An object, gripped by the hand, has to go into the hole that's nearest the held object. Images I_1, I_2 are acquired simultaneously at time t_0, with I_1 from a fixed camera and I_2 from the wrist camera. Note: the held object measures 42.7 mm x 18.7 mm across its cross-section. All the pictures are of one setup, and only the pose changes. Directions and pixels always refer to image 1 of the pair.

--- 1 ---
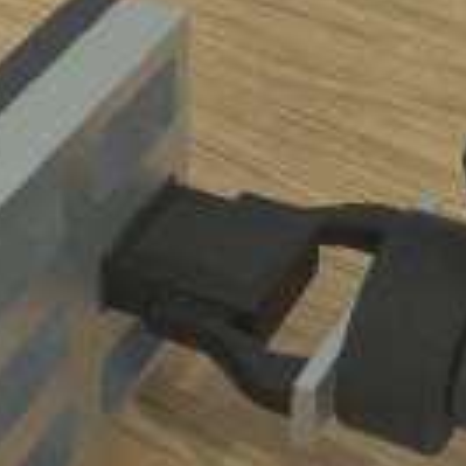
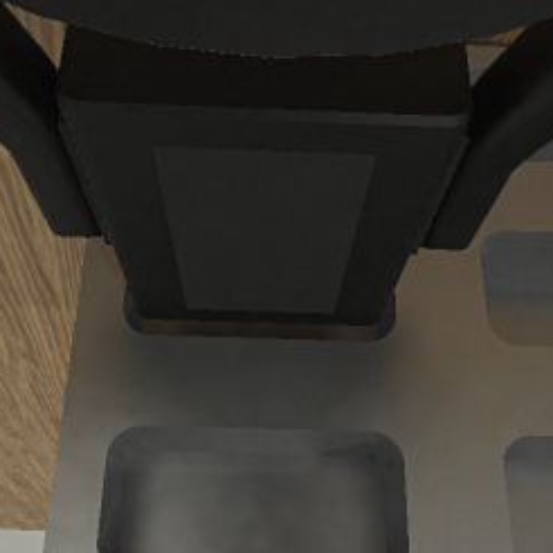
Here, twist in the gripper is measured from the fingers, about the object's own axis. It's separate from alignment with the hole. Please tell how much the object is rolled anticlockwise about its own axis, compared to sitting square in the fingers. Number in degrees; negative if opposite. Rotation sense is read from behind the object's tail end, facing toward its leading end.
0
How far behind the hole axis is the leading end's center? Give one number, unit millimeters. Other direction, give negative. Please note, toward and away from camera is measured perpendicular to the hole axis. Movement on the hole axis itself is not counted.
0.0
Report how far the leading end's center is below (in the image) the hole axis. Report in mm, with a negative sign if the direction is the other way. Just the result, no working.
0.0
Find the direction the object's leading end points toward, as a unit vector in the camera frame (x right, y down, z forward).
[-0.85, -0.30, 0.42]
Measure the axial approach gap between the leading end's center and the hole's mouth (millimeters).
0.3

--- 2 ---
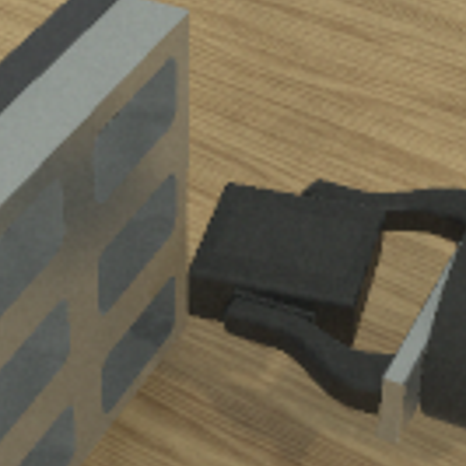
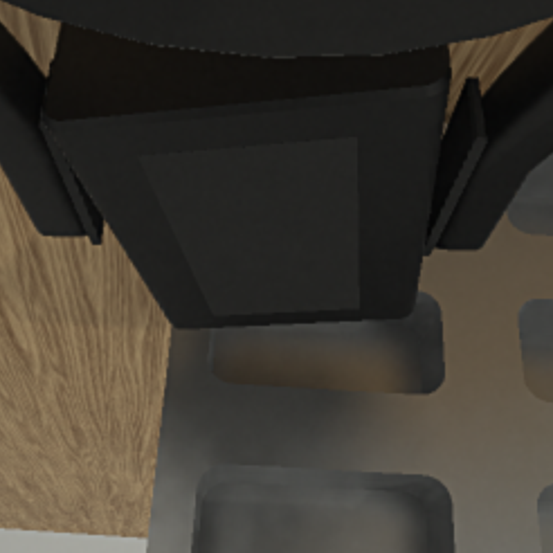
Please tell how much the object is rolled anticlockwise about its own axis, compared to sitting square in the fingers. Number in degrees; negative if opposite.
0
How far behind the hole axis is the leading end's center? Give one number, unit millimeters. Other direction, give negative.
+8.2
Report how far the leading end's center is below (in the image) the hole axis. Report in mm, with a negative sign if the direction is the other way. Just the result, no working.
-4.8
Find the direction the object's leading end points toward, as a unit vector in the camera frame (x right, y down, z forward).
[-0.94, -0.19, 0.29]
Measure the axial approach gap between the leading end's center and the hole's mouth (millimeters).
17.4

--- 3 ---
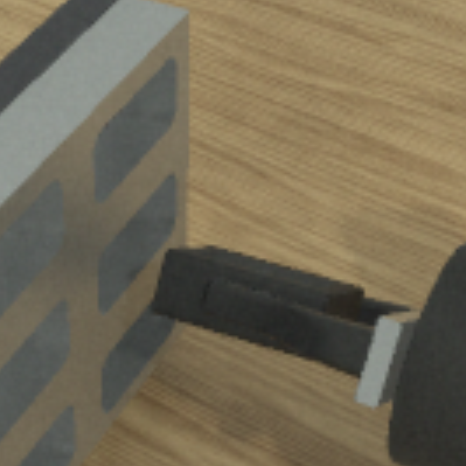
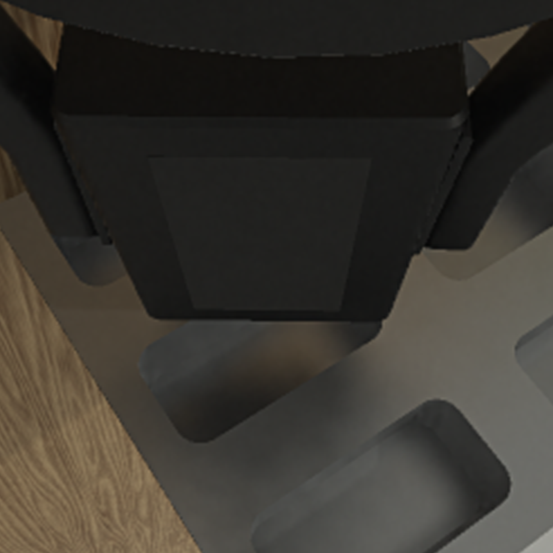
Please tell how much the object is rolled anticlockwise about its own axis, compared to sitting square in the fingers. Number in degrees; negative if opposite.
0
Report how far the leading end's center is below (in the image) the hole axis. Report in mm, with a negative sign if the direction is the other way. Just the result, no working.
+5.6
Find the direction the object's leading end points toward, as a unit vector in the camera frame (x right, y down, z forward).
[-0.88, -0.27, 0.39]
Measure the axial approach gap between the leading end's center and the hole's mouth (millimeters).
16.2

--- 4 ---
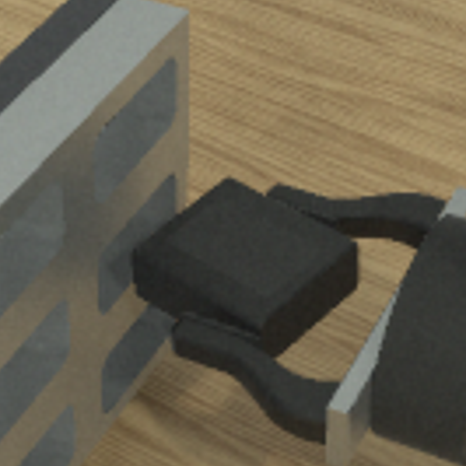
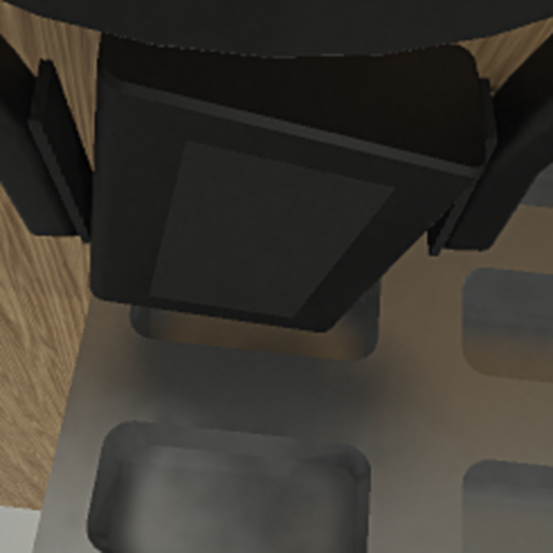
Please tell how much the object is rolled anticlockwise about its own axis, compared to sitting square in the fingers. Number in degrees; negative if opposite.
0
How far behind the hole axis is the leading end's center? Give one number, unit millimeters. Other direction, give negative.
+3.6
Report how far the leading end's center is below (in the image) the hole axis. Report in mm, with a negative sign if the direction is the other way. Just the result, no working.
-6.0
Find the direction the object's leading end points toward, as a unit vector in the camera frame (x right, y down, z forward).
[-0.69, -0.44, 0.58]
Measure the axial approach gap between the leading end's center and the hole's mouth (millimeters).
10.7
